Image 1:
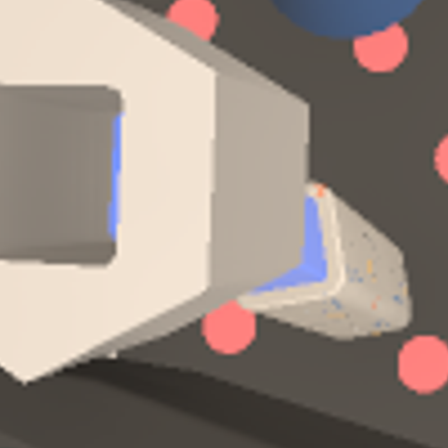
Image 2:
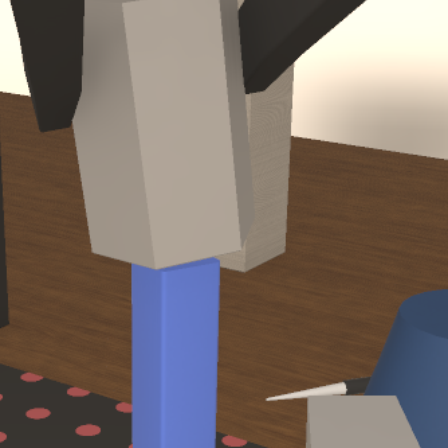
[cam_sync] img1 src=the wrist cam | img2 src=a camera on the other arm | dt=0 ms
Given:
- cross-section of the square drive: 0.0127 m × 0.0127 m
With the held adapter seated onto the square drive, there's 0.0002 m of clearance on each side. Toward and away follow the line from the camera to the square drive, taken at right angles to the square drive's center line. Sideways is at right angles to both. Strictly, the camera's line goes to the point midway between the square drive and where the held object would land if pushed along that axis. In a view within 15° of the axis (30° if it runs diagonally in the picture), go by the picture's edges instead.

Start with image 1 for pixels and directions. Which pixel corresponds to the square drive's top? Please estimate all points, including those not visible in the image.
(135, 166)
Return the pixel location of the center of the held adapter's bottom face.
(174, 179)
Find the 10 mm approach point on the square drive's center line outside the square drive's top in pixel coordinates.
(106, 151)
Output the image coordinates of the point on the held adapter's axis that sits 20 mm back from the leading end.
(121, 177)
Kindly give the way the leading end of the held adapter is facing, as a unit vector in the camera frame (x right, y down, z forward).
[0.43, 0.04, 0.90]
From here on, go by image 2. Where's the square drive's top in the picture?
(175, 257)
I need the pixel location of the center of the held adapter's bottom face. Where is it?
(175, 235)
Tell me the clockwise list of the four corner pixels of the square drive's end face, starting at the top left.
(129, 253), (187, 243), (222, 261), (162, 272)
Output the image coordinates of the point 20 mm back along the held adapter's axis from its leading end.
(162, 127)
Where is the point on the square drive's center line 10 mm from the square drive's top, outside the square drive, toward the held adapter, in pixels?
(176, 205)
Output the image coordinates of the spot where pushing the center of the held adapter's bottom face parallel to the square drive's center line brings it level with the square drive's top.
(175, 268)
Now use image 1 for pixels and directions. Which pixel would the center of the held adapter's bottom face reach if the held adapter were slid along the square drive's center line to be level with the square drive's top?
(190, 188)
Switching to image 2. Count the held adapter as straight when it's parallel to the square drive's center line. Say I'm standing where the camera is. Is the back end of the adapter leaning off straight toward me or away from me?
Toward
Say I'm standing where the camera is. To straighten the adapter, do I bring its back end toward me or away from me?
Away
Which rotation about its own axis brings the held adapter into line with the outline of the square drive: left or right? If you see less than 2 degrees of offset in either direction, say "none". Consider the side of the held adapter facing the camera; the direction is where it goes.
right
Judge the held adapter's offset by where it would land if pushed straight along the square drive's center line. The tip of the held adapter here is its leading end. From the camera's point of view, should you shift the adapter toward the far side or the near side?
The far side
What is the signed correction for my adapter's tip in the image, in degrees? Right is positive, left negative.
-7°
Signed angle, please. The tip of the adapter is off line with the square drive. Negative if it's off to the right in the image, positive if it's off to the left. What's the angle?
-7°
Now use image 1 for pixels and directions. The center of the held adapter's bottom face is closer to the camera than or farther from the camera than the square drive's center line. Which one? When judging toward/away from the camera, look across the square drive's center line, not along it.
closer
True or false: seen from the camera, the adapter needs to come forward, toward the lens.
False
